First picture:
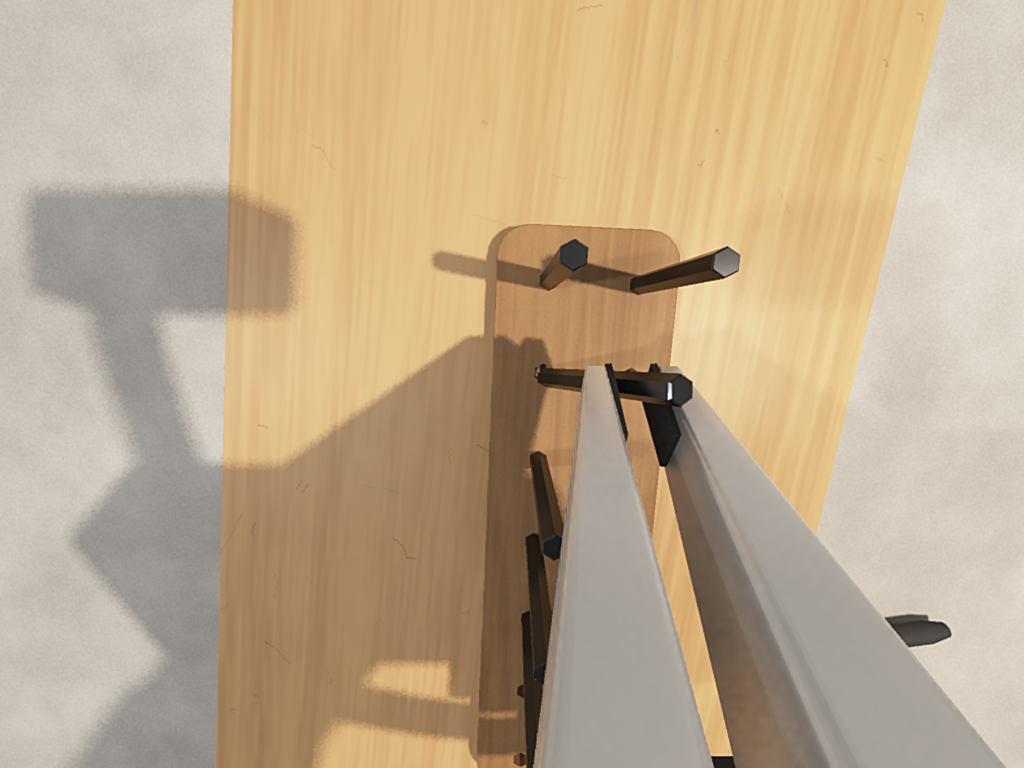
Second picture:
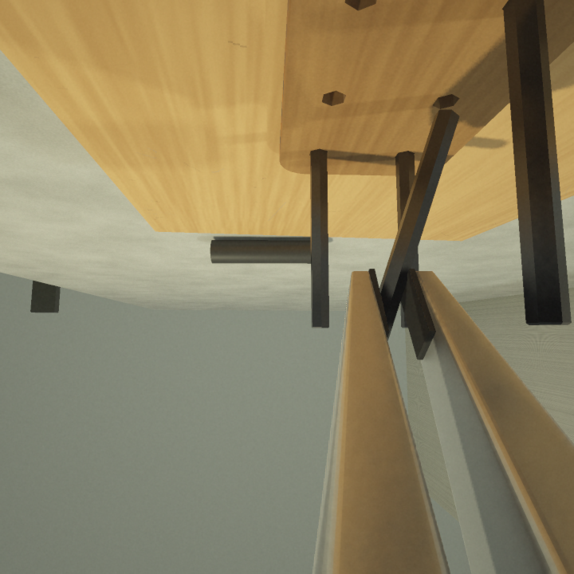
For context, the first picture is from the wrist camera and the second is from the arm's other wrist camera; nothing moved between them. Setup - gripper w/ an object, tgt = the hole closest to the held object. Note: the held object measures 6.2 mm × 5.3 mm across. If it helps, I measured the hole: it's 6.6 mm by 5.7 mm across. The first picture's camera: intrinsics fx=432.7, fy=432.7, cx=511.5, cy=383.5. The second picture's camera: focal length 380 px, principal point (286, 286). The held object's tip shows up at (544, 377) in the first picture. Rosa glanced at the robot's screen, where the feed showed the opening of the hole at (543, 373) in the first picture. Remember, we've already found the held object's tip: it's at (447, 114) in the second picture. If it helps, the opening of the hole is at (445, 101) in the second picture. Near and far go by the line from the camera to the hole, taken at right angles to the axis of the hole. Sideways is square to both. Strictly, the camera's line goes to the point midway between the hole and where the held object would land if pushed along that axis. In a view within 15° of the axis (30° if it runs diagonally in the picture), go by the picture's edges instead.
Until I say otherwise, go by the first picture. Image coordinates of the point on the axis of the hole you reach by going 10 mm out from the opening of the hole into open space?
(545, 377)
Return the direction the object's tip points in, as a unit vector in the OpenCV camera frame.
[-0.31, -0.05, 0.95]
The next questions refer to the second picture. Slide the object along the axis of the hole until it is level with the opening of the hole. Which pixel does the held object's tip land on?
(446, 99)
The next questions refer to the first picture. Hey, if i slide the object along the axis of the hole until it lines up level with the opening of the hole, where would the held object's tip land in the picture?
(543, 375)
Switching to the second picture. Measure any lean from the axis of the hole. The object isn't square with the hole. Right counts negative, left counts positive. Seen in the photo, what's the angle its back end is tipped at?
19°
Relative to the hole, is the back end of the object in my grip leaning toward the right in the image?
No
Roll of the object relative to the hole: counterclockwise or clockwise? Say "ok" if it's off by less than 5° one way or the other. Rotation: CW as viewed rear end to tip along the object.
ok
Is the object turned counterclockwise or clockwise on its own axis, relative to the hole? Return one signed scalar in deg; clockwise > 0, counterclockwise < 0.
-3
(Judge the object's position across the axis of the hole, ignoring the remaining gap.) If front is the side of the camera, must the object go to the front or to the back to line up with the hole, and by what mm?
To the back, 1 mm.
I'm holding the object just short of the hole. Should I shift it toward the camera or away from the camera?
I should shift it away from the camera.
